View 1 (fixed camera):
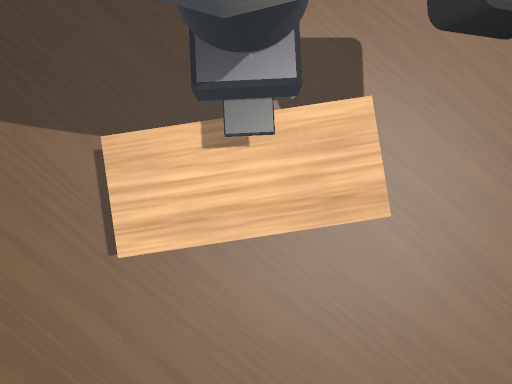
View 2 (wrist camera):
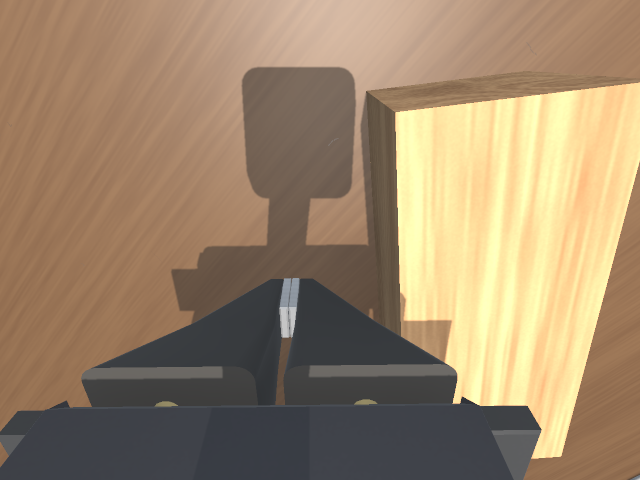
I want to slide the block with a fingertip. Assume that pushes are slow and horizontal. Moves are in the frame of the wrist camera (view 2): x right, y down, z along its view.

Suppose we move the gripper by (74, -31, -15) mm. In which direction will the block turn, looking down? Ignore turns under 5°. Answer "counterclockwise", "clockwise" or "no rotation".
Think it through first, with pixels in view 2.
The push goes from (292, 291) to (546, 192).
In view 2, it goes mostly right.
The center of mass is at (463, 274). Projected to the push's height, it's at (479, 297).
The push's line passes above the center of mass.
Pushing right, above the center of mass, turns it clockwise.
Answer: clockwise

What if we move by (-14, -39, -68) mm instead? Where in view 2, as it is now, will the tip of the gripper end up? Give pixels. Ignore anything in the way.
(162, 88)

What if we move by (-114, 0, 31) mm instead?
(19, 280)

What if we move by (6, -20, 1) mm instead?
(309, 229)

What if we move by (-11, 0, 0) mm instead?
(258, 291)
